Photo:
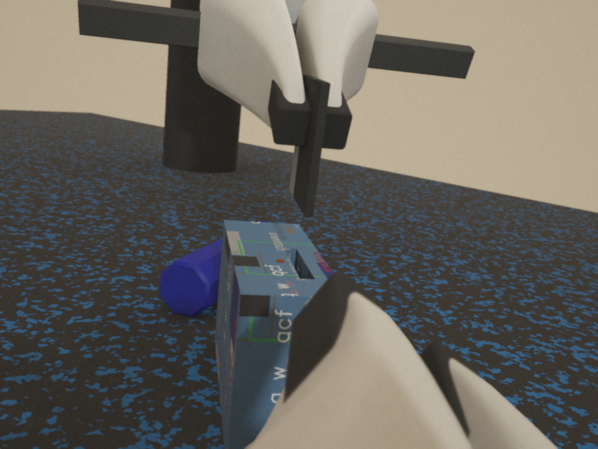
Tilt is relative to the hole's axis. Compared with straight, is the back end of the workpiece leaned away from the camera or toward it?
Toward the camera
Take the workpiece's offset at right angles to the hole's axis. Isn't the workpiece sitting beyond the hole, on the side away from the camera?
Yes
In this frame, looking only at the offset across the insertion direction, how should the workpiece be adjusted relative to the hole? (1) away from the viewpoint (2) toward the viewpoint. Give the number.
2
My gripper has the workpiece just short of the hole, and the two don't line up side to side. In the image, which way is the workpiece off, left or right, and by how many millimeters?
Left, 1.1 mm
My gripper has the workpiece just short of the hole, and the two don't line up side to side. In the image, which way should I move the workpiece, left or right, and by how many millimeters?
Right, 1.1 mm
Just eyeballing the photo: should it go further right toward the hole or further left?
It should go further right.
